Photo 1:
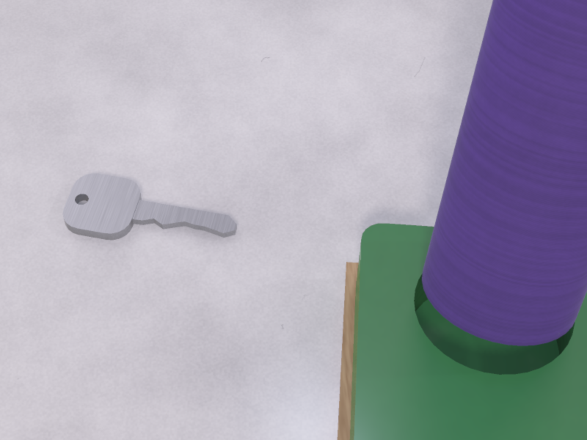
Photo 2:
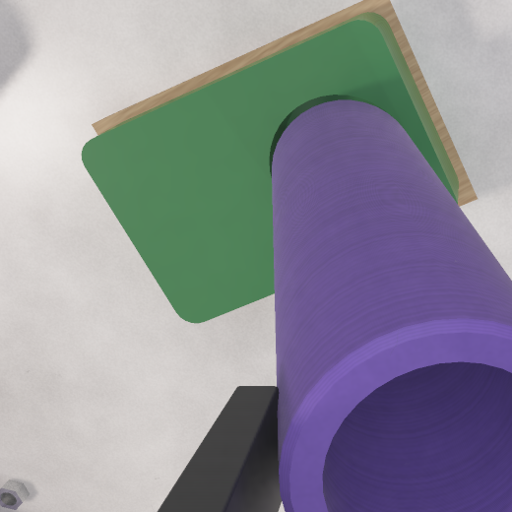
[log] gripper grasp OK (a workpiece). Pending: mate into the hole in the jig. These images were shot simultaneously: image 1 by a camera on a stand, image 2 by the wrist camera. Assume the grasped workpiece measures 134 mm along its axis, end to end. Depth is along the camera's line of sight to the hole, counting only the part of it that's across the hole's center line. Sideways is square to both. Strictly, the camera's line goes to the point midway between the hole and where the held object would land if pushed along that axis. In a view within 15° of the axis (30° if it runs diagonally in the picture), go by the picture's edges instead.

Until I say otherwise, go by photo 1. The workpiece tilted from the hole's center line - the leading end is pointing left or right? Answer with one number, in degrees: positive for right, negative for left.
-1
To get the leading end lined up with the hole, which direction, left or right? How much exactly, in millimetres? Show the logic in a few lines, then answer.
Leading end at x=499, y=290, hole at x=494, y=306
Gap along the axis ≈ 4.6 mm
Pushed straight in, it lands at x=496, y=301
Its miss has a component of 0.7 px right
Scale that way ≈ 4.09 px/mm
Offset = 0.7 / 4.09 = 0.2 mm
Final answer: Left, 0.2 mm
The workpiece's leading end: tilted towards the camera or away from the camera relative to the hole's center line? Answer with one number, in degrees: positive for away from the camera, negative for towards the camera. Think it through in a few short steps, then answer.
Leading end at x=499, y=290
50 mm back along its center line: x=555, y=118
If it were straight, that would be at x=541, y=146
The difference has a component of 36.1 px away from the camera
At about 3.15 px/mm, that's 36.1 / 3.15 = 11.5 mm
Its back end leans asin(11.5 / 50) = 13° that way, so its leading end points towards the camera
Final answer: -13
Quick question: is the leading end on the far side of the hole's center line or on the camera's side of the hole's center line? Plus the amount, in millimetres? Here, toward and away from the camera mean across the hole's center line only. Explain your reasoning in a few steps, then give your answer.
Photo 1: leading end at x=499, y=290, hole at x=494, y=306
Photo 2: leading end at x=346, y=172, hole at x=342, y=167
Let g be the gap along the axis, d the offset away from photo 1's camera, and s the offset to the right in photo 1
s ≈ 0.2 mm
In photo 1 it looks 4.2 mm out along the axis: 0.62 g + 0.79 d = 4.2
In photo 2 it looks 0.6 mm out along the axis: 0.31 g - 0.58 d + 0.75 s = 0.6
Solving: g = 4.6 mm, d = 1.7 mm
Final answer: Far side, 1.7 mm
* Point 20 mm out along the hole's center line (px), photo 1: x=508, y=256
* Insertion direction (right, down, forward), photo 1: [-0.02, 0.66, 0.75]
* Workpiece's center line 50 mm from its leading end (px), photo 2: x=367, y=234
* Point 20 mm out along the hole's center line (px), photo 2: x=330, y=189
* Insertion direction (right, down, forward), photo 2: [0.00, -0.38, 0.92]
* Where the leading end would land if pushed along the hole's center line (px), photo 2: x=348, y=167
